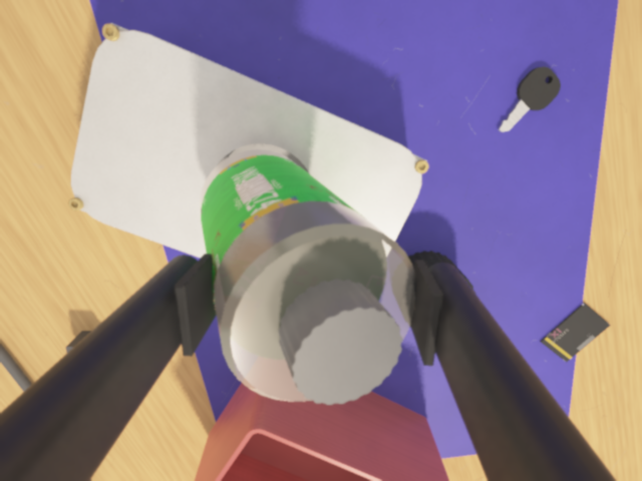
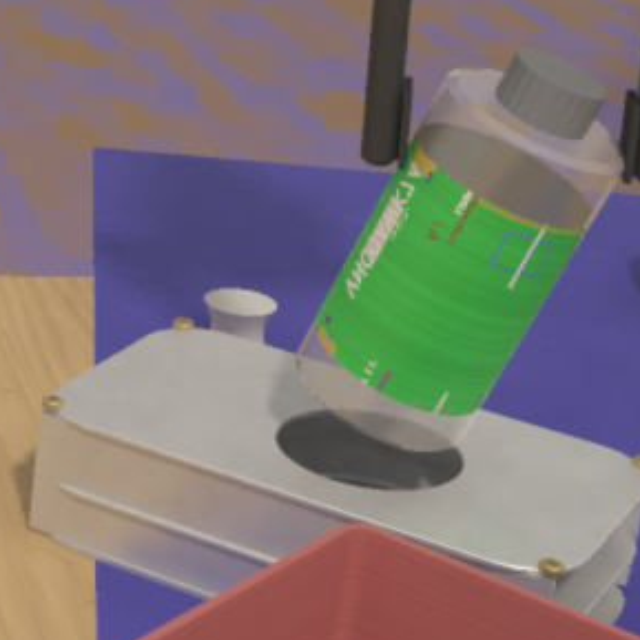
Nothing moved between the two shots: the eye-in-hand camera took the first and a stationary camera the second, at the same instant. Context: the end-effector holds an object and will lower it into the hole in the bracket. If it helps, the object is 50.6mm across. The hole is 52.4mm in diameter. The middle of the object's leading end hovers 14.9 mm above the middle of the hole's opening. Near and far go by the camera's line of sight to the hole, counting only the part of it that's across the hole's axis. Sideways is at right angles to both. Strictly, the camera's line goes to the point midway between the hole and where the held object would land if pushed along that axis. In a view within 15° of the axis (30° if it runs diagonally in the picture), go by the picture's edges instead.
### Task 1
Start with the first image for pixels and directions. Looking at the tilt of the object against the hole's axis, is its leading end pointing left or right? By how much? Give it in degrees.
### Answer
Left, 18°
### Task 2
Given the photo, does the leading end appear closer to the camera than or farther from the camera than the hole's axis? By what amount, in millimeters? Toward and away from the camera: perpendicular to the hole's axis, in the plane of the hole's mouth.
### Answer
Closer, 0.3 mm
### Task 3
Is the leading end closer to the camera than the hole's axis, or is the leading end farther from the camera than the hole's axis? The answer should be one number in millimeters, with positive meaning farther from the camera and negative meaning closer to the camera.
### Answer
-0.3
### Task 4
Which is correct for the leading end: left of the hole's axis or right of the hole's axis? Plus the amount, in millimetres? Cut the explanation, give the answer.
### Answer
Left, 0.5 mm
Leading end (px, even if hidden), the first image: (257, 205)
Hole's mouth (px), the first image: (262, 198)
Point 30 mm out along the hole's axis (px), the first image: (253, 215)
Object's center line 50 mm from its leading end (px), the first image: (285, 251)
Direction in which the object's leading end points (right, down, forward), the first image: [-0.33, -0.39, 0.86]
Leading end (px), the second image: (376, 398)
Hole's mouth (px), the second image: (369, 448)
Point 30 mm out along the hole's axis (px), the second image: (385, 349)
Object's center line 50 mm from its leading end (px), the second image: (461, 250)
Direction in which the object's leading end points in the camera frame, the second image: [-0.36, 0.80, 0.48]
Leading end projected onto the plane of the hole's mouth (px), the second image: (368, 447)
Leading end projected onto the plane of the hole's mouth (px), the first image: (261, 197)
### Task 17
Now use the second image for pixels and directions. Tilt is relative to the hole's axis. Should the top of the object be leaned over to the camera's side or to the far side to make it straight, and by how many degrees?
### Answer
To the far side, 3 degrees.
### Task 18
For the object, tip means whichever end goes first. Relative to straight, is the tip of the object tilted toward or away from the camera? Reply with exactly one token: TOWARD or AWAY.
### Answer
AWAY
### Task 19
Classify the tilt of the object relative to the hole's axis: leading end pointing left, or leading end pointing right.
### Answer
Left
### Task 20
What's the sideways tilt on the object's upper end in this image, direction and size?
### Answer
Right, 18°
